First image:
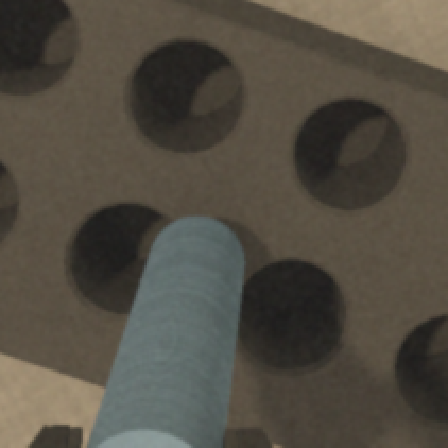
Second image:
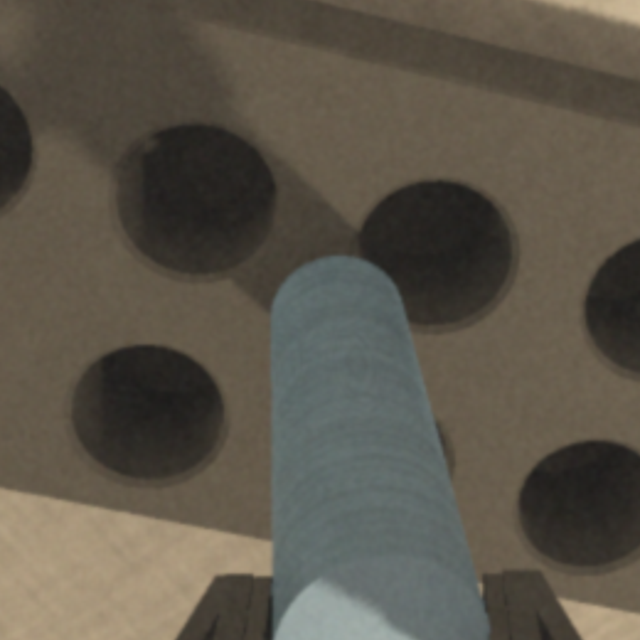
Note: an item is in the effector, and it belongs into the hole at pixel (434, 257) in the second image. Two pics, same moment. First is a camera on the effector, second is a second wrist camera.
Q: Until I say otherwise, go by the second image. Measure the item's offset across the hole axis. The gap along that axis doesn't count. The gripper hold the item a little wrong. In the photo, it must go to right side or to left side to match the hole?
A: Right side

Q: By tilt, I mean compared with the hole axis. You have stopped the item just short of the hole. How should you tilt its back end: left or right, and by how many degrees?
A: Left, 3.2°

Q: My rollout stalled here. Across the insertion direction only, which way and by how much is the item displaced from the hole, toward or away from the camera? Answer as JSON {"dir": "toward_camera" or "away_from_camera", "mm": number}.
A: {"dir": "away_from_camera", "mm": 3.7}
